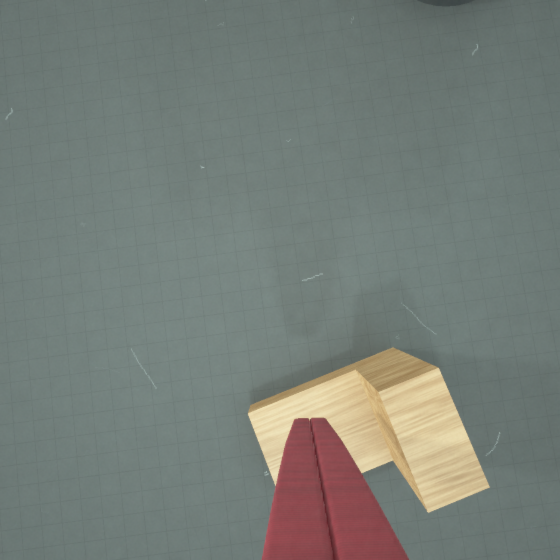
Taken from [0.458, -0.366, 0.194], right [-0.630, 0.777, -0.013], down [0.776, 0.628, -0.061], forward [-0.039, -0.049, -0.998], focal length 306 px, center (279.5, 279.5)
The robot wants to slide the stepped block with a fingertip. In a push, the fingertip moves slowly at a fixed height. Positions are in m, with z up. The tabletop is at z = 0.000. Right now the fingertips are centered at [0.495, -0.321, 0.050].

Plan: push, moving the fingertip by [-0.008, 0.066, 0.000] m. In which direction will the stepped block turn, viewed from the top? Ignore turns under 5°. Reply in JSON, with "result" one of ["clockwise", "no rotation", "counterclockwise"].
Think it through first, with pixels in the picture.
The push goes from [309, 423] to [437, 505].
In the picture, it goes mostly right.
The center of mass is at [372, 421]. Projected to the push's height, it's at [391, 447].
The push's line passes below the center of mass.
Pushing right, below the center of mass, turns it counterclockwise.
Answer: {"result": "counterclockwise"}
